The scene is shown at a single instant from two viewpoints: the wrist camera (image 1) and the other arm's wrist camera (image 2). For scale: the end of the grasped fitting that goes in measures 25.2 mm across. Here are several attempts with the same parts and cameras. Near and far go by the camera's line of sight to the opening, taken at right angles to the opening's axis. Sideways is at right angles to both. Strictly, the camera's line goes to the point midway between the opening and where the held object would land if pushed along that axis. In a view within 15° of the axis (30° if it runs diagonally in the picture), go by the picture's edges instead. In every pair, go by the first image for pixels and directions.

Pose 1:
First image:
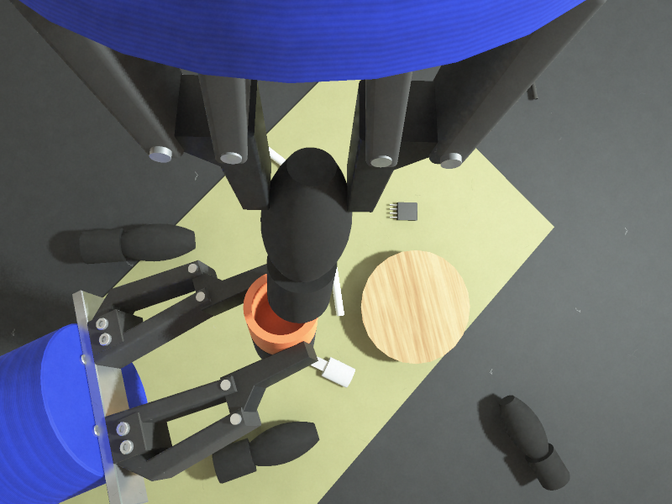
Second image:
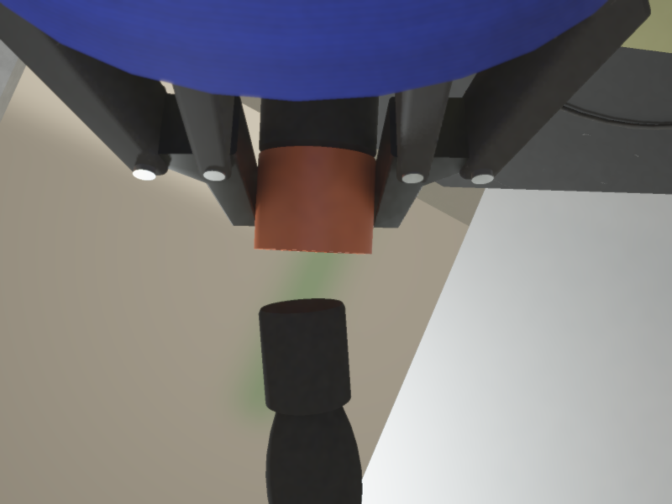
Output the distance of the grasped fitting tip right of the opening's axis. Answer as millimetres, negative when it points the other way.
7.4
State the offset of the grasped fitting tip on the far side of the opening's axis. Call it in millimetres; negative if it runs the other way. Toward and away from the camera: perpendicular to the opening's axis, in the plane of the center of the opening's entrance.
-0.6
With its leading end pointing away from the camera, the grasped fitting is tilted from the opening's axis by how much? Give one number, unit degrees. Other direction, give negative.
-8
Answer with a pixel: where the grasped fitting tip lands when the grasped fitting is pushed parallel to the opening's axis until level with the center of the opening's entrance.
(298, 306)

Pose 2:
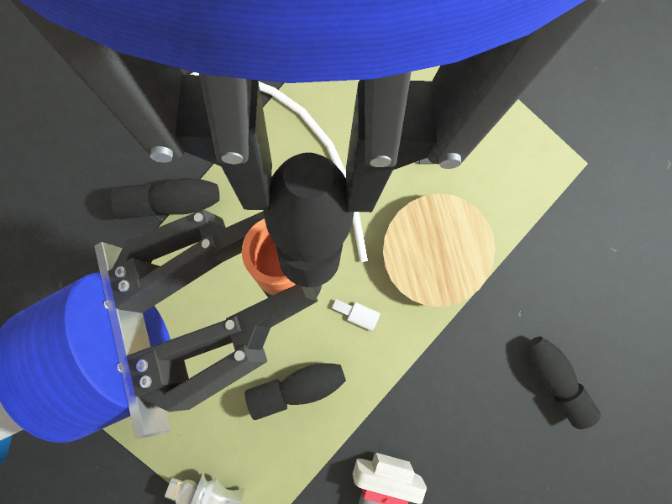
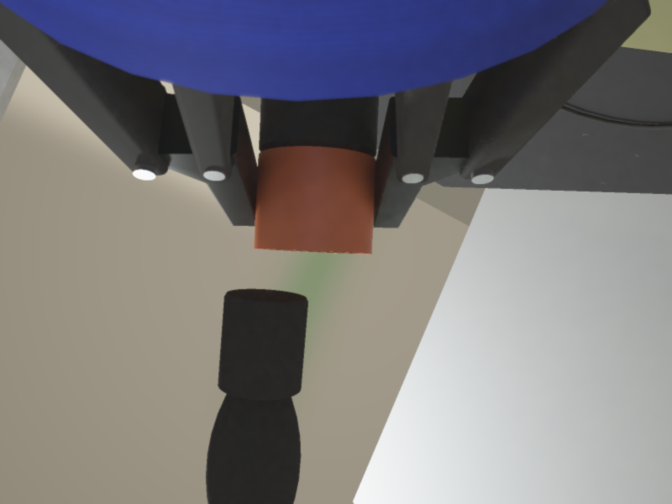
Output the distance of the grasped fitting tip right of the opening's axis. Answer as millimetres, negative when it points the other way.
11.3
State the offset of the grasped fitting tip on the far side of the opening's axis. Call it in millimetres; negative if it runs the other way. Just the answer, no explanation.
-13.8
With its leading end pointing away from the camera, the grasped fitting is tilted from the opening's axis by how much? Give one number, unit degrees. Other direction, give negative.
2
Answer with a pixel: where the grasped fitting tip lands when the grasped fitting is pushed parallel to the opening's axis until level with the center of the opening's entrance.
(312, 267)

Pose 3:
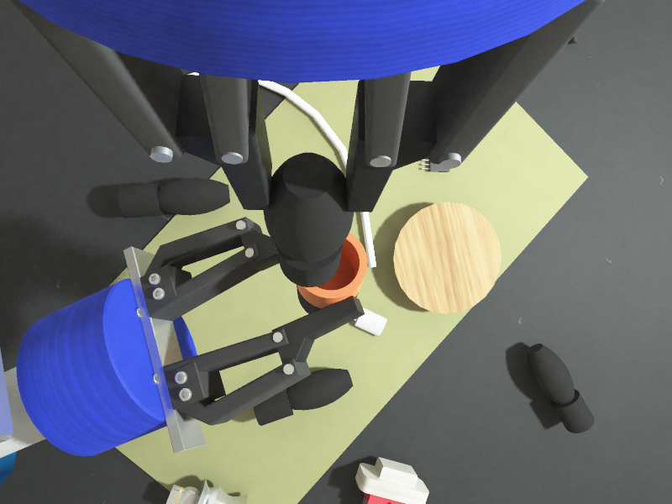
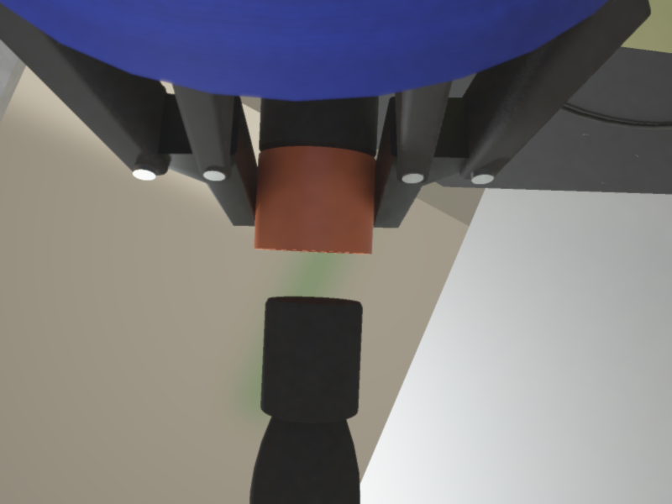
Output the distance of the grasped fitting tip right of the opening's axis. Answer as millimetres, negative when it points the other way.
-9.1
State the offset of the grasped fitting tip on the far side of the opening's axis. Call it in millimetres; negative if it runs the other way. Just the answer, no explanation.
-2.6
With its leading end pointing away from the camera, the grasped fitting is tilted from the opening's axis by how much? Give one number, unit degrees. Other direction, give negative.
0
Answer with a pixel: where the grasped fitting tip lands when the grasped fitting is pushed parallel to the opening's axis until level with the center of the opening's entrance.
(309, 266)
